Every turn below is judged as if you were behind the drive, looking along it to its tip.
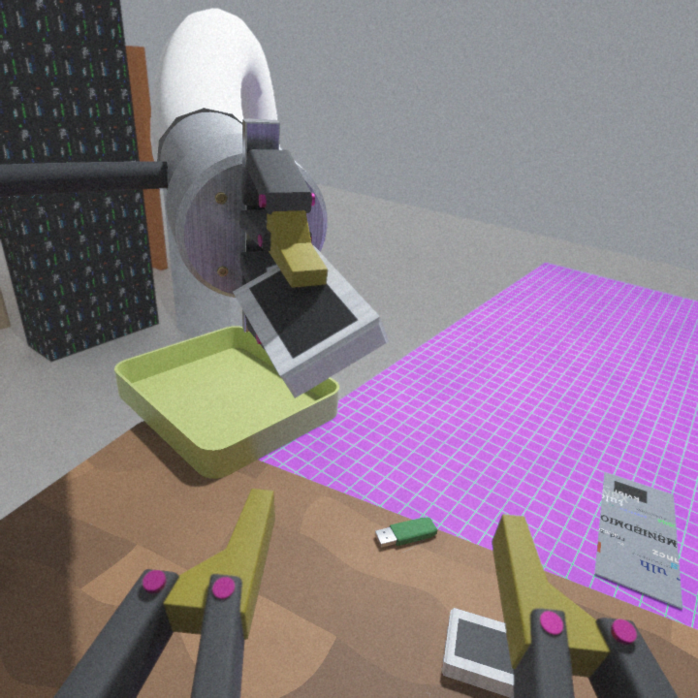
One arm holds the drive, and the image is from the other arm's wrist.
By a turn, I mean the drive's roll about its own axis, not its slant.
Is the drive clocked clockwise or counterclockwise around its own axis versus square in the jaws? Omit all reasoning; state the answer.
clockwise
